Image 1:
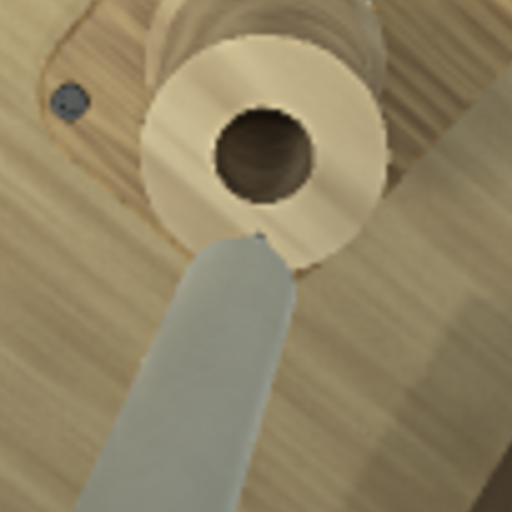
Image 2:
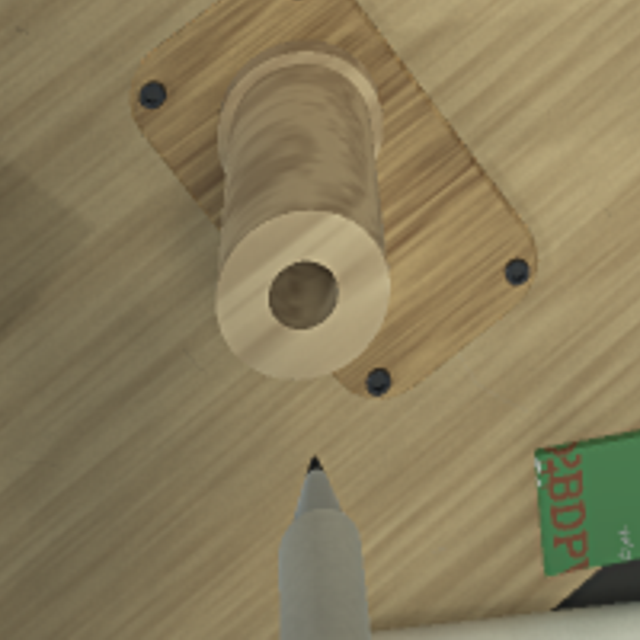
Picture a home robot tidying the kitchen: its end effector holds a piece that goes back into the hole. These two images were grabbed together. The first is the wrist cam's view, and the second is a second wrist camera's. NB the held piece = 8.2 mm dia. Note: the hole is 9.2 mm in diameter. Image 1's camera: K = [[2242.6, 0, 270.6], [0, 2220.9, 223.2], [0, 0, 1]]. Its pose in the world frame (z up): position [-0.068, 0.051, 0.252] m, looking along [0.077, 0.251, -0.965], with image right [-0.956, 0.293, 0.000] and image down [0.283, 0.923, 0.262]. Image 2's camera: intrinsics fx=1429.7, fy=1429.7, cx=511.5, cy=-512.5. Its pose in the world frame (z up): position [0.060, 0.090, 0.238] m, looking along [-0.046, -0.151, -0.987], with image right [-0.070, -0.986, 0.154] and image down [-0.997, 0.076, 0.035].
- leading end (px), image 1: [259, 237]
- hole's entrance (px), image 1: [264, 156]
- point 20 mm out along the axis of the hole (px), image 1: [263, 211]
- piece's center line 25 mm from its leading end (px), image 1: [222, 335]
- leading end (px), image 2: [314, 460]
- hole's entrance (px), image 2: [303, 295]
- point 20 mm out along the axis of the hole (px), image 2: [305, 395]
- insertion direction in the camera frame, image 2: [-0.15, -0.04, 0.99]
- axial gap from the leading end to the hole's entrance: 31.0 mm
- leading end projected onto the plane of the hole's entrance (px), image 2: [310, 294]
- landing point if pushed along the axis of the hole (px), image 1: [261, 147]
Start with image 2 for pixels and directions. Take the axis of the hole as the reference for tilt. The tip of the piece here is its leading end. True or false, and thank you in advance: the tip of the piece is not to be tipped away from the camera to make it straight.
True
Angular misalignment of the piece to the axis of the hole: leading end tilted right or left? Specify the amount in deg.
left, 1°
